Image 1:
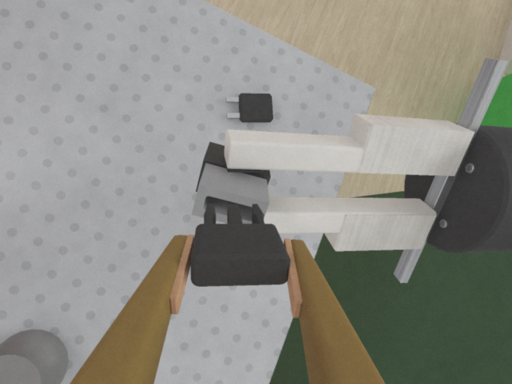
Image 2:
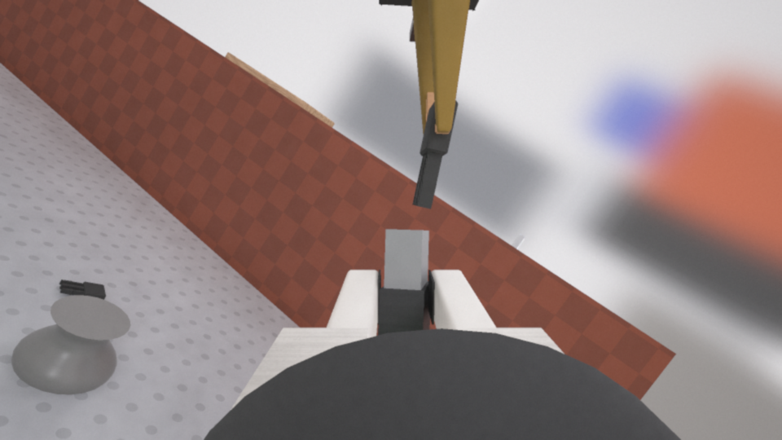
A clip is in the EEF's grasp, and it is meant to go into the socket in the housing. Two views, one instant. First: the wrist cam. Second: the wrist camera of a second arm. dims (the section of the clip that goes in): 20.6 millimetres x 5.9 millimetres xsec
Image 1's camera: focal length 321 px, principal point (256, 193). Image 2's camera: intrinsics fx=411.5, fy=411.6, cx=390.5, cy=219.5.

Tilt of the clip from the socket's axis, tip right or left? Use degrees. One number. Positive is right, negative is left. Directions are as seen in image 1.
-5
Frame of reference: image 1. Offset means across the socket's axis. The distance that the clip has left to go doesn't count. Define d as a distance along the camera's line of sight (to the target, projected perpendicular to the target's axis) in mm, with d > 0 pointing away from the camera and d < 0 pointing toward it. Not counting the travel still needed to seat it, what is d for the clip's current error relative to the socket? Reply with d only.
-5
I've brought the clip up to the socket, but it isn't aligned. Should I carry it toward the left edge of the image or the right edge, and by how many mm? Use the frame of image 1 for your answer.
The left edge, 1 mm
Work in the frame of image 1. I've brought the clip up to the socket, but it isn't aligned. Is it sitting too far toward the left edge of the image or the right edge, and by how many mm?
The right edge, 1 mm
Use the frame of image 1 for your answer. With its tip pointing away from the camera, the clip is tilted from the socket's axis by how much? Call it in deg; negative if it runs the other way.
+10
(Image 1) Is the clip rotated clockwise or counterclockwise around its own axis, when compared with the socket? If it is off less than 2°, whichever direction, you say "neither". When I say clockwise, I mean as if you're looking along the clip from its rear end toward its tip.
Counterclockwise
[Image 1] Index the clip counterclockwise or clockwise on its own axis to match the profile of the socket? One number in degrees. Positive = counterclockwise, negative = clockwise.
-13
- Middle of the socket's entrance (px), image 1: (230, 208)
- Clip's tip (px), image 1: (232, 211)
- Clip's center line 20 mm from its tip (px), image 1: (235, 233)
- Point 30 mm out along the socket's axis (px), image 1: (225, 255)
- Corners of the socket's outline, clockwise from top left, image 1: (206, 195), (257, 208), (253, 222), (202, 209)
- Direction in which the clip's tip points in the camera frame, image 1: [-0.12, -0.29, 0.95]
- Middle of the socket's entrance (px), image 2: (409, 229)
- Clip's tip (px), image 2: (421, 206)
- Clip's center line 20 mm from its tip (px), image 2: (431, 159)
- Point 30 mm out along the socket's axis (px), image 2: (411, 158)
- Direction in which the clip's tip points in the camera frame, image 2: [-0.21, 0.98, 0.06]
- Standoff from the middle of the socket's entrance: 10 mm
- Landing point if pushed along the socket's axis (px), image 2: (420, 230)
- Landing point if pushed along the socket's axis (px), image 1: (233, 198)
